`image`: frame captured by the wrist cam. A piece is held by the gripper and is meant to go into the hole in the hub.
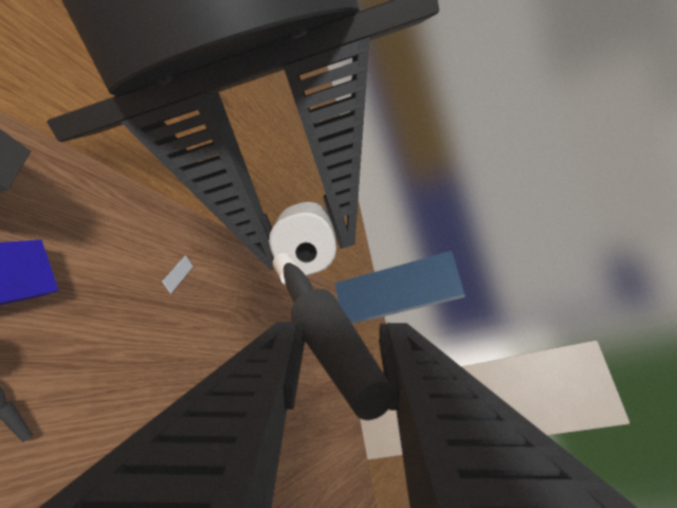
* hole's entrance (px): x=306, y=252
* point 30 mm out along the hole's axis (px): x=298, y=294
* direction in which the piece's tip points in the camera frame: [-0.35, -0.32, 0.88]
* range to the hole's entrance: 11.4 cm
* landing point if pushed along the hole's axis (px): x=285, y=252
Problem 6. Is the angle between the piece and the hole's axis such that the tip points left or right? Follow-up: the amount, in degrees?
19° left
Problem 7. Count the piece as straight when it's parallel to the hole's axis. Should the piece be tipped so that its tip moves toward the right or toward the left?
Its tip should move toward the right.
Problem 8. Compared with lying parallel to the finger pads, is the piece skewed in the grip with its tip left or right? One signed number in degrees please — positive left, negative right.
21
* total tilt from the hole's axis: 19°
